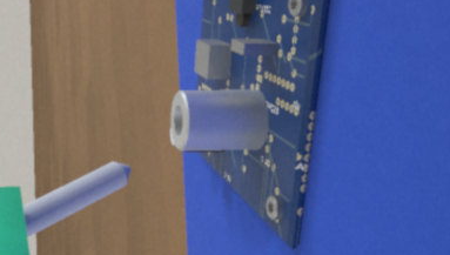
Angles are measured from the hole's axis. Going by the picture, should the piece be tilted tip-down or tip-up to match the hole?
tip-down
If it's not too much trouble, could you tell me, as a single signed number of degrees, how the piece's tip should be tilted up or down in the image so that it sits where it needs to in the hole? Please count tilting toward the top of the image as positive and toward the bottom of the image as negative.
-21°
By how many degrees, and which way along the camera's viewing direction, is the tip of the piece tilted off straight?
28° away from the camera
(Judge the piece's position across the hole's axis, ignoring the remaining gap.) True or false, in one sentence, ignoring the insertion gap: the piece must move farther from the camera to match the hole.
True, it must move farther from the camera.
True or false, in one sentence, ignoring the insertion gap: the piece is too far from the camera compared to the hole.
False, it is not too far from the camera.
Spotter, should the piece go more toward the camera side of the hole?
No
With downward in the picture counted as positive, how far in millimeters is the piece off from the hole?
+9.0 mm
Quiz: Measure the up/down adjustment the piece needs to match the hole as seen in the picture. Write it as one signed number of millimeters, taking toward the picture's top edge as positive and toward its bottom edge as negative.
+9.0 mm
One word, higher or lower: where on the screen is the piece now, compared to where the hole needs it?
lower
